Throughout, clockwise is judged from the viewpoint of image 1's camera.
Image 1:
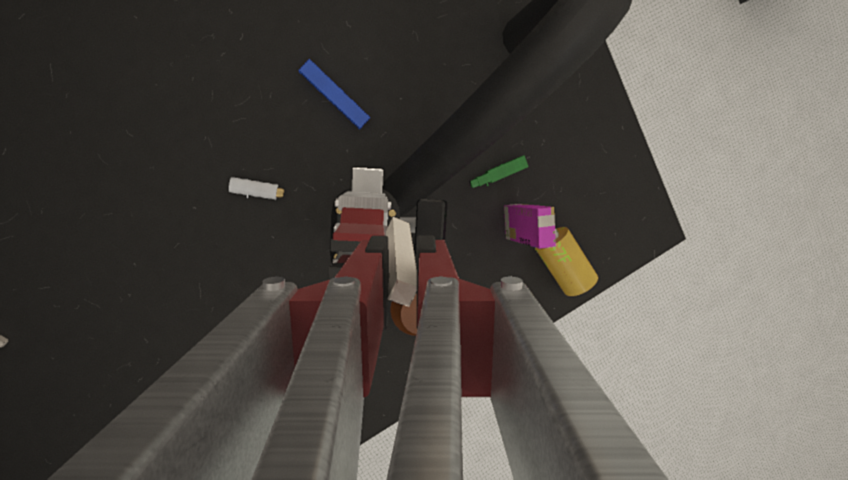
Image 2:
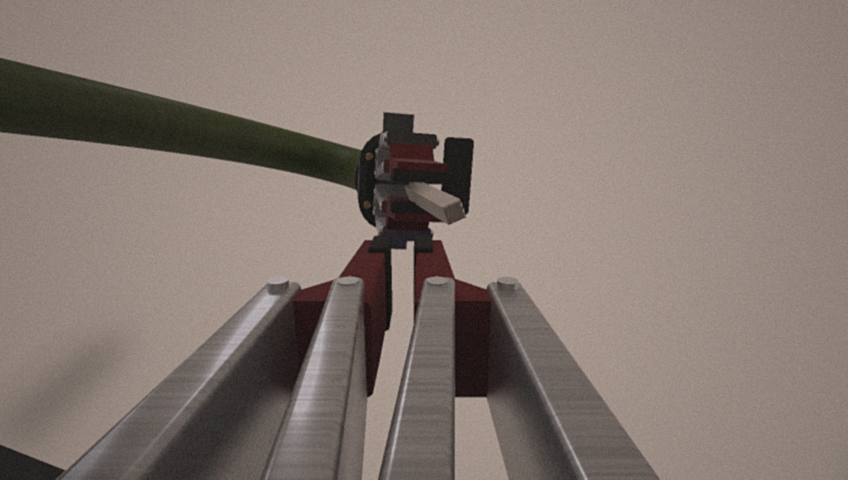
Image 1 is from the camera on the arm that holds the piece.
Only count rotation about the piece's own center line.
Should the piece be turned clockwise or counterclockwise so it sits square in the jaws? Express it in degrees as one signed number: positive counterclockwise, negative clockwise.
26

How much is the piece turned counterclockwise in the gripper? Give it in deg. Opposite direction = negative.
-26
